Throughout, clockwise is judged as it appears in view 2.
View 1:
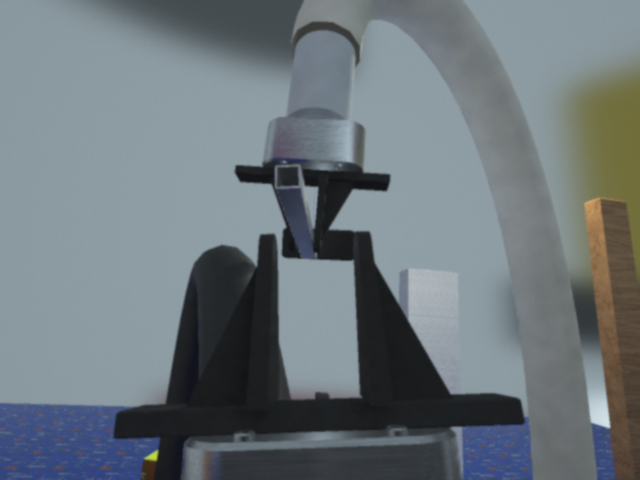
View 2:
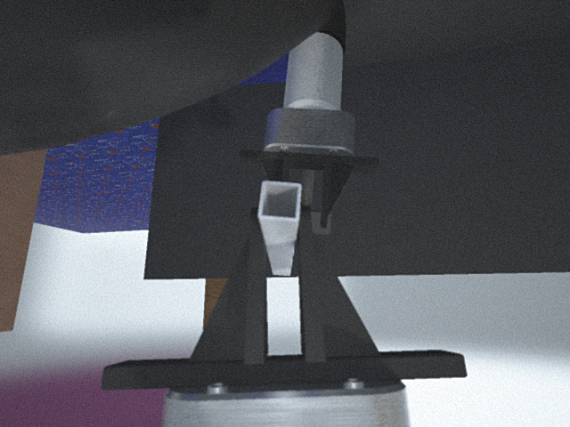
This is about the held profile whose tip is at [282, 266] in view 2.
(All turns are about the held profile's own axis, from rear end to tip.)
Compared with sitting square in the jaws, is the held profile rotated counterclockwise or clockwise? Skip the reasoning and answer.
Clockwise
